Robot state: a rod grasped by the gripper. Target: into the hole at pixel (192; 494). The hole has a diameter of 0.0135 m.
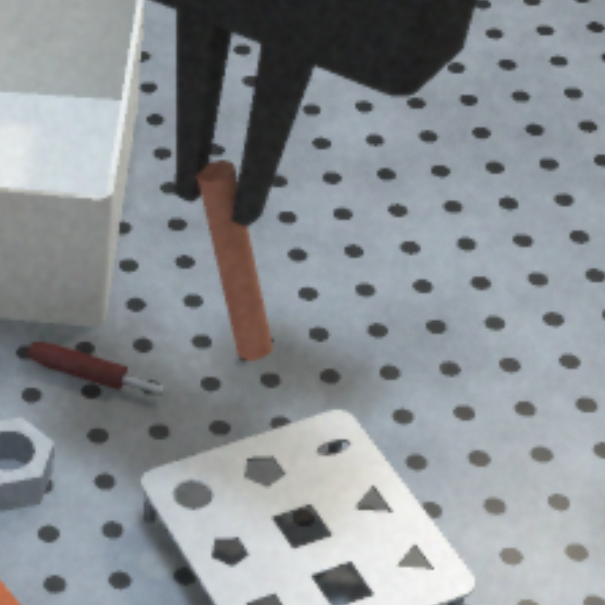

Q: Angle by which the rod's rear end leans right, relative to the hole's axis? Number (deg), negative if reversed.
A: -17

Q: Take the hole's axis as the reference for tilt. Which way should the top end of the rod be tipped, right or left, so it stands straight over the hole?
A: It should be tipped right.

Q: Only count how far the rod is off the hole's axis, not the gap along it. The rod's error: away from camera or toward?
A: Away from the camera.

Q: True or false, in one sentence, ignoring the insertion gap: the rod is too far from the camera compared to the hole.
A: True, it is too far from the camera.

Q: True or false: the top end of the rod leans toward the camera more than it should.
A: False

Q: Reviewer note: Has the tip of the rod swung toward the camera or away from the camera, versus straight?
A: The tip has swung 8° toward the camera.
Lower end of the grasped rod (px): (255, 349)
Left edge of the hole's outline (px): (174, 491)
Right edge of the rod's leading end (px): (272, 347)
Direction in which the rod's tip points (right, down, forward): [0.30, 0.73, 0.61]
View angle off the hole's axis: 41°
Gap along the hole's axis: 72.7 mm
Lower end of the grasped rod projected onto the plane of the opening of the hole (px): (234, 485)
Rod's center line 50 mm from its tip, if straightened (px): (271, 240)
